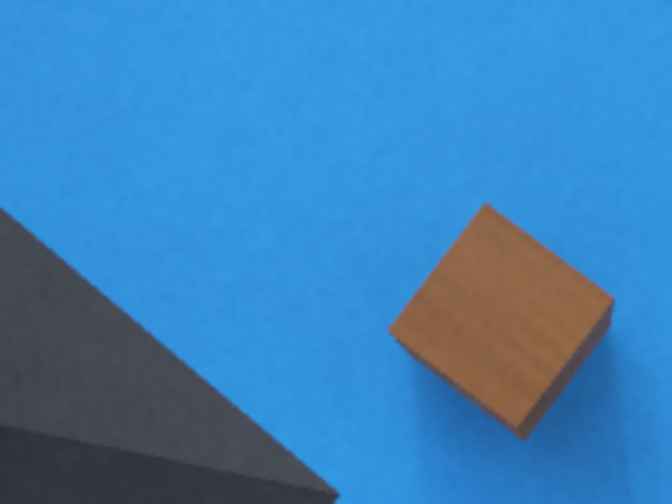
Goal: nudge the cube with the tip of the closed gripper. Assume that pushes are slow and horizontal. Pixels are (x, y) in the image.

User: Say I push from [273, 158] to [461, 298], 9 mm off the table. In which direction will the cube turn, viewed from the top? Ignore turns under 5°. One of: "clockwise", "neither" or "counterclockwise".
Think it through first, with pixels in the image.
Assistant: In the image, it goes mostly right.
The center of mass is at [505, 329].
The push's line passes through the center of mass.
Pushing right, through the center of mass, slides it with almost no turn.
Answer: neither
